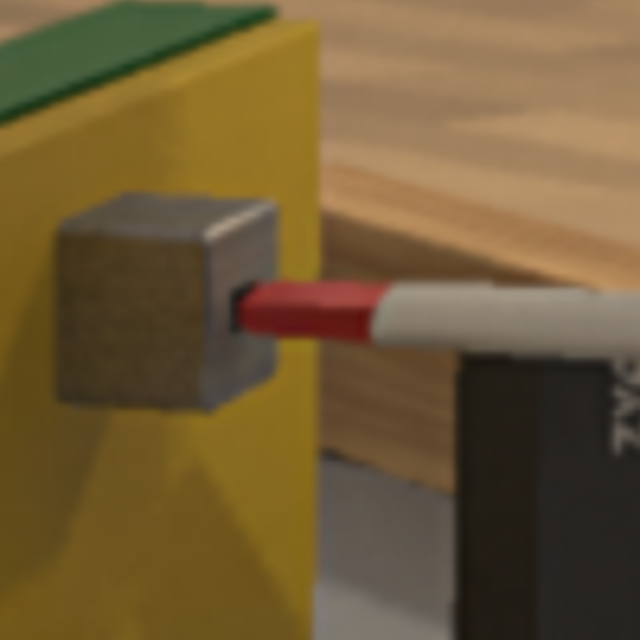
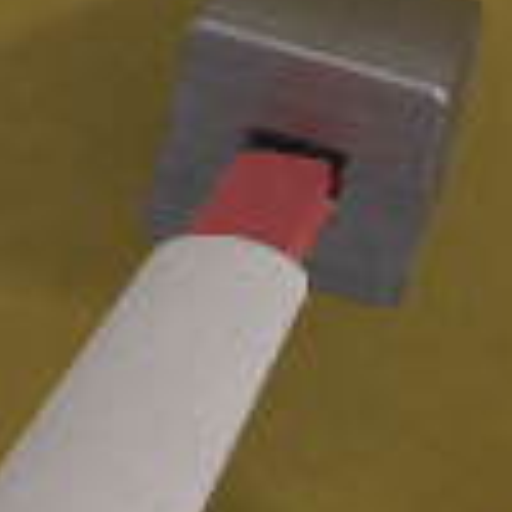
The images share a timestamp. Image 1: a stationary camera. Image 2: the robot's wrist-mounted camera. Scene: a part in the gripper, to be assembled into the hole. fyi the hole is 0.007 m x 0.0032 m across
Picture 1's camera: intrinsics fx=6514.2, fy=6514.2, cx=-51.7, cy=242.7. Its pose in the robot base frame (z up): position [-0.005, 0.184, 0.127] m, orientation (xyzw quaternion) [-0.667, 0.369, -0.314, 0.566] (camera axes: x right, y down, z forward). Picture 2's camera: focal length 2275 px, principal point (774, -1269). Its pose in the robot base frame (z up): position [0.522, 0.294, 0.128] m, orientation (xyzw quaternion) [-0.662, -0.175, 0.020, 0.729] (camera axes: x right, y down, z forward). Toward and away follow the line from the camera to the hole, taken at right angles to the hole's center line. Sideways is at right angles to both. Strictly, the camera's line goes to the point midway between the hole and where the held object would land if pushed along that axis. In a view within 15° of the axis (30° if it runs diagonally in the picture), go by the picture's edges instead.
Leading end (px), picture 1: (251, 307)

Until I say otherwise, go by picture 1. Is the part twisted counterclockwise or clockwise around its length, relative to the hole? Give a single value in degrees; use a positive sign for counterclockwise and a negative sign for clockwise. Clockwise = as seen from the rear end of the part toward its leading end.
8
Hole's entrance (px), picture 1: (244, 306)
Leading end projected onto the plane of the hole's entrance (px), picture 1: (244, 306)
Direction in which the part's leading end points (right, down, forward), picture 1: [-0.92, -0.04, 0.38]
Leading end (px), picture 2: (288, 171)
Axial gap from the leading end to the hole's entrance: 0.6 mm
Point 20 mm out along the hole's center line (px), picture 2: (198, 345)
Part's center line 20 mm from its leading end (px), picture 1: (478, 318)

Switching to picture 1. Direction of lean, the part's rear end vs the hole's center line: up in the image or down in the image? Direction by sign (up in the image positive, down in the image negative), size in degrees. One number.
1

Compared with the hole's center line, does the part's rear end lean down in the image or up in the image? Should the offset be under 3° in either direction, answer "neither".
neither
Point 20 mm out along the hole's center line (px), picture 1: (473, 321)
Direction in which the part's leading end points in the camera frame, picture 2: [0.10, 0.11, 0.99]
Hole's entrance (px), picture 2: (291, 166)
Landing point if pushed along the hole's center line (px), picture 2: (291, 167)

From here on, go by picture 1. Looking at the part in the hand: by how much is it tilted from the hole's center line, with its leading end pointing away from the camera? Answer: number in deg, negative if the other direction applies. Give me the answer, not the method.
2

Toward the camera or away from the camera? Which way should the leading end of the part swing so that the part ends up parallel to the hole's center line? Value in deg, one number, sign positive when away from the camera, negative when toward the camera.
-2
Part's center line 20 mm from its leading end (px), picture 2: (187, 342)

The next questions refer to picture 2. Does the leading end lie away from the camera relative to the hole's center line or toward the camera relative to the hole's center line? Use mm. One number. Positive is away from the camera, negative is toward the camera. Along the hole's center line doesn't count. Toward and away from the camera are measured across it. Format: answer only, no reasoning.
0.0
